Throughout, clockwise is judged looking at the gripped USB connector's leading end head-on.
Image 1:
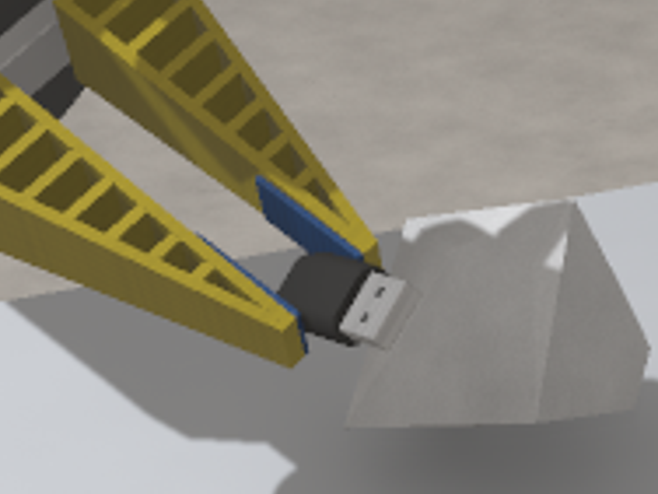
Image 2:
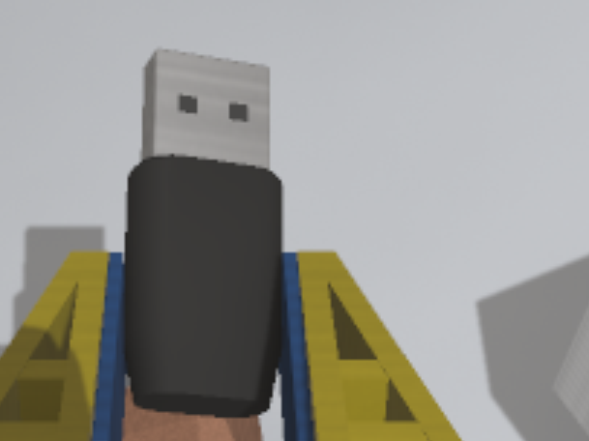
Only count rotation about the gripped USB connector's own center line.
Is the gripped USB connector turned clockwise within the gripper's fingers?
no

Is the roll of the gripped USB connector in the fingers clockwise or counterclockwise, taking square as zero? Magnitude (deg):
counterclockwise, 19°
